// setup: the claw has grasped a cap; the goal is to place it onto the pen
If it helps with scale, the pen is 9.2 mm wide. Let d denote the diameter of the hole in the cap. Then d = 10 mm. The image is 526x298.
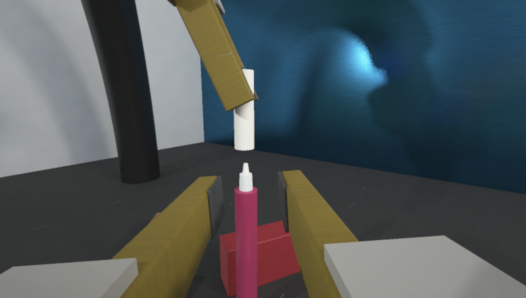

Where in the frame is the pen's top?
[245, 163]
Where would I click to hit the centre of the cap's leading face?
[244, 148]
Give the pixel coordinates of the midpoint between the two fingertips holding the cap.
[244, 104]
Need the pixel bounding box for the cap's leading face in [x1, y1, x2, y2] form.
[234, 146, 253, 150]
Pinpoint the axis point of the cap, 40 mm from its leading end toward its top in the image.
[243, 86]
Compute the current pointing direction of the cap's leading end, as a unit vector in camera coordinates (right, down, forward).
[0.00, 0.98, 0.21]
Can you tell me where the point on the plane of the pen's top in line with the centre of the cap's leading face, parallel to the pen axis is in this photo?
[244, 163]
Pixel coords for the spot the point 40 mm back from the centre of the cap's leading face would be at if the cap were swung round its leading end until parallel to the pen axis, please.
[243, 86]
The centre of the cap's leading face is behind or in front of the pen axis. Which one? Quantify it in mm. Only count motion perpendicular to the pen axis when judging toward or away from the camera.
Hard to tell from this view: probably between 1.0 mm in front and 10.0 mm behind. I'd look again from closer, or from another side.
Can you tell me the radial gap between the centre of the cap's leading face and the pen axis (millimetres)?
1.4 mm
